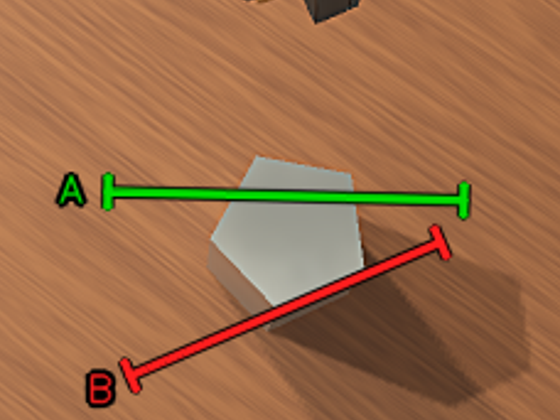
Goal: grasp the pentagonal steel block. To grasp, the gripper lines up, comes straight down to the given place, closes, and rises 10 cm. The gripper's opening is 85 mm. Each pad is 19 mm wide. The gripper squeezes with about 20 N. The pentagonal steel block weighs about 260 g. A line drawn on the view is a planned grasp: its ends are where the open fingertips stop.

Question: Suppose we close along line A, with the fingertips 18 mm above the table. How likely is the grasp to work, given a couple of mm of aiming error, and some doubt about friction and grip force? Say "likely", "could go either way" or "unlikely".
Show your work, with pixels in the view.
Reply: Open fingertips: (107, 191) and (463, 200)
Way in: clear.
The fingers overlap it by 23 mm from their tips.
Width at the pads: 29 mm
Once gripped, the pads press on it about 20° from head-on.
Weight: about 260 g
Center of mass: (286, 244), 11 mm horizontally from the middle of where it's gripped
The pads can hold that.
Answer: likely
